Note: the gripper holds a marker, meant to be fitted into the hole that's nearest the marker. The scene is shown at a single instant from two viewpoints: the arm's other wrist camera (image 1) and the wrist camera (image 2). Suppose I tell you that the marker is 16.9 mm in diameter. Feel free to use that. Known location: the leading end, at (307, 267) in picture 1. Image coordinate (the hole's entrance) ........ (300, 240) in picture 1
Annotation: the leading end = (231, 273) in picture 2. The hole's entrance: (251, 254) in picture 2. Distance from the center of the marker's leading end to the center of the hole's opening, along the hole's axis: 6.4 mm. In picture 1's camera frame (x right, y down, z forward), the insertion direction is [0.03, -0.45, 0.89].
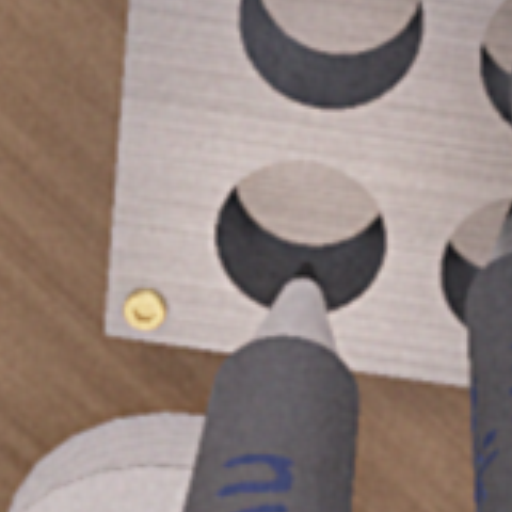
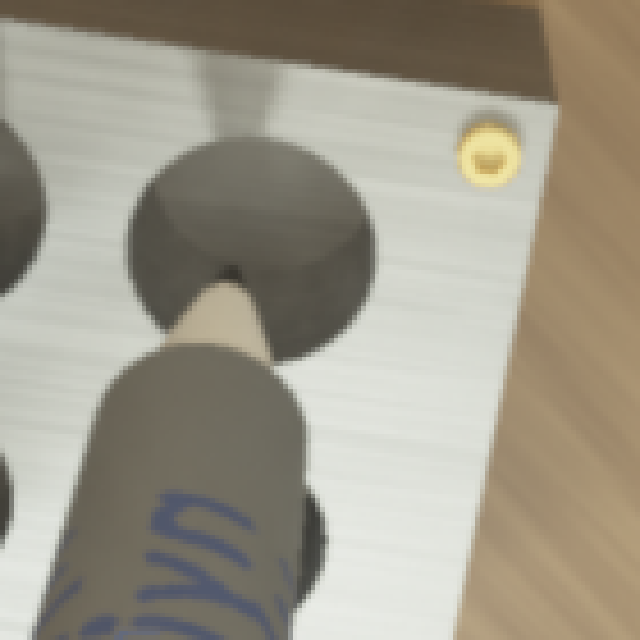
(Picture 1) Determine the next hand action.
It's lined up and straight, so guide it straight in.
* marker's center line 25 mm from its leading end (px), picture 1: (291, 365)
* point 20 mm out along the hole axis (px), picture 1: (288, 310)
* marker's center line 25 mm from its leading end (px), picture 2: (208, 398)
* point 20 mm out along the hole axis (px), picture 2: (235, 348)
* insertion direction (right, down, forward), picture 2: [0.03, -0.36, 0.93]
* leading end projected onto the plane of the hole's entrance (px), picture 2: (236, 245)
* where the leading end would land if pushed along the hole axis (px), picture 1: (310, 246)
